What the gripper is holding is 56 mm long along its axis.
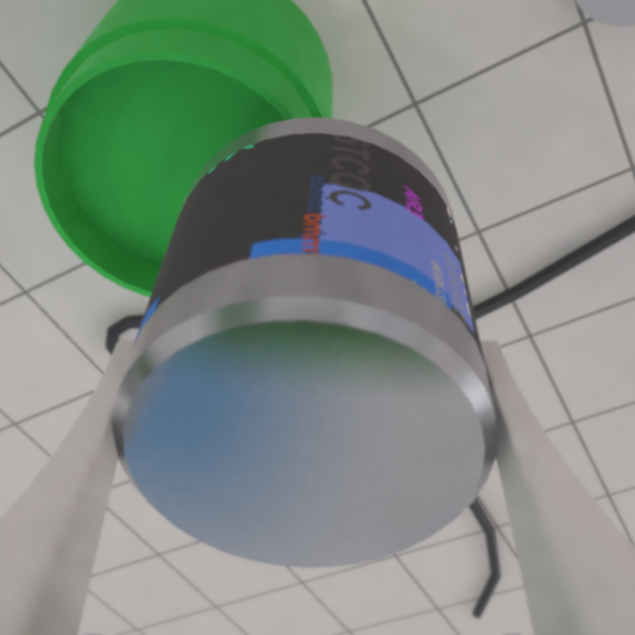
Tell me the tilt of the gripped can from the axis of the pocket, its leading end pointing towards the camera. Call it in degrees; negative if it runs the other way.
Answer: -1

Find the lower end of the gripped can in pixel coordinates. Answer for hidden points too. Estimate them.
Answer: [317, 241]

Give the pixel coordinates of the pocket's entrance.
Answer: [178, 191]

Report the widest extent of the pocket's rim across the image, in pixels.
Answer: 276

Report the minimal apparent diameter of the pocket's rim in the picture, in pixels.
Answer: 230

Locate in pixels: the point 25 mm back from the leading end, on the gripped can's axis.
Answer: [312, 320]

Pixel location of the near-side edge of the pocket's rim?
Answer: [194, 64]

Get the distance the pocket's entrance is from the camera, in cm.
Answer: 16.3 cm

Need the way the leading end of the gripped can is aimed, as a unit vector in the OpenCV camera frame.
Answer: [0.04, -0.59, 0.80]

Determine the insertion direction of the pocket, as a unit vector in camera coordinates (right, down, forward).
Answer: [0.03, -0.61, 0.80]

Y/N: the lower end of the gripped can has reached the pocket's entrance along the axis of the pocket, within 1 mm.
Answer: no

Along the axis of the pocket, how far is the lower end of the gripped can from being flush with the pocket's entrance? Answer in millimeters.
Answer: 12.3 mm

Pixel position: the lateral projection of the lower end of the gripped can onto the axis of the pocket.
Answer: [167, 223]

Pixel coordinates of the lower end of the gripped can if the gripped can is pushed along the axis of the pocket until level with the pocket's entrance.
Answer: [318, 208]
